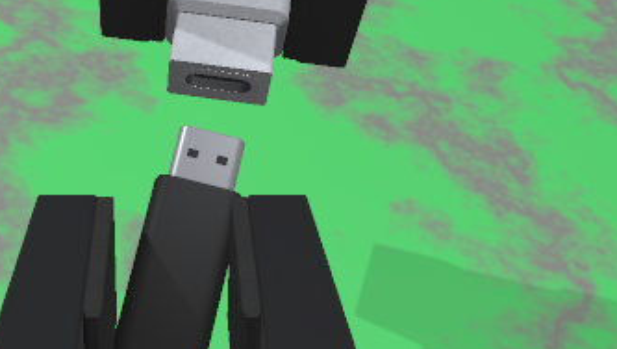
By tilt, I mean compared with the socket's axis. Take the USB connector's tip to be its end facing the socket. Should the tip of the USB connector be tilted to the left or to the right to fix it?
The tip should be tilted to the left.

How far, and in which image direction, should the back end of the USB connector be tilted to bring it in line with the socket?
6° to the right

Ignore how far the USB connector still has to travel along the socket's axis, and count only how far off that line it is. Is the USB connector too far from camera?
No

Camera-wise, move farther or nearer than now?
Farther

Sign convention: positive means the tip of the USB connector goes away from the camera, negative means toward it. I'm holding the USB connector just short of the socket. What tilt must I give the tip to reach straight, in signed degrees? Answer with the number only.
18
